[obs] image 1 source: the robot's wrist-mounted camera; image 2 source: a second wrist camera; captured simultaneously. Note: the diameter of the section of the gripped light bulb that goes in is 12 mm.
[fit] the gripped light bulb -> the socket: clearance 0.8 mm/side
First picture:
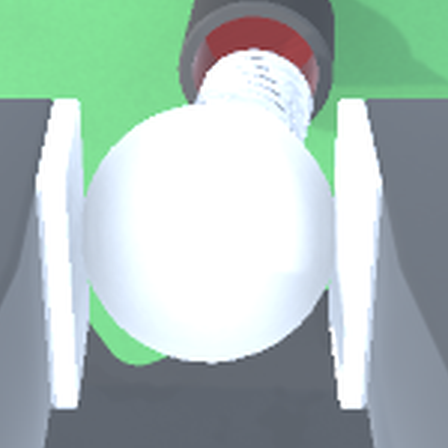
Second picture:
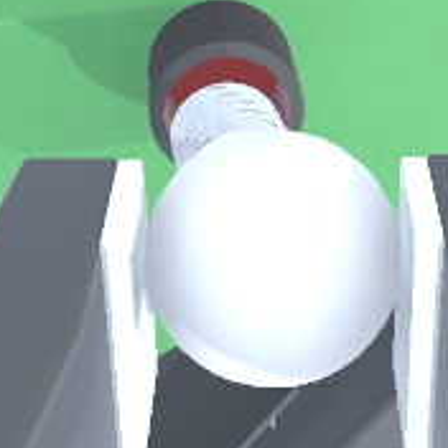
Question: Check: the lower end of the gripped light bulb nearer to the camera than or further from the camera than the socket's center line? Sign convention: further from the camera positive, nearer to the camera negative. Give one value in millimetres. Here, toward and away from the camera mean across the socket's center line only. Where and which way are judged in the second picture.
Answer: 0
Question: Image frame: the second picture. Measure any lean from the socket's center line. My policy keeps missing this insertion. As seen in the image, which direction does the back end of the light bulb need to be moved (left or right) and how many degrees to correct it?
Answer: Left, 6 degrees
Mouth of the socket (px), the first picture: [255, 74]
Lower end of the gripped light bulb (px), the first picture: [258, 98]
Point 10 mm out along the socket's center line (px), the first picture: [248, 117]
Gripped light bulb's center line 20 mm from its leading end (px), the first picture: [221, 197]
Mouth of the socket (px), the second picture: [227, 114]
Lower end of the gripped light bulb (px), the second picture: [224, 131]
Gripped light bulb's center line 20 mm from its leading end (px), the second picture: [260, 225]
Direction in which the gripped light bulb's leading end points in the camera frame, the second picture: [-0.20, -0.46, 0.87]
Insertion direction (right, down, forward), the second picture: [-0.09, -0.47, 0.88]
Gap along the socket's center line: 5 mm
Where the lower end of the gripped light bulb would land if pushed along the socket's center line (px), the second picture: [221, 111]
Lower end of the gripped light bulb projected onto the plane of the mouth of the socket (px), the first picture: [260, 77]
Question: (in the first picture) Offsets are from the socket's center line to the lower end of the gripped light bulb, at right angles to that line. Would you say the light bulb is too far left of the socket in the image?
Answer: No
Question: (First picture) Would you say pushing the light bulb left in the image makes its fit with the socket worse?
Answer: No
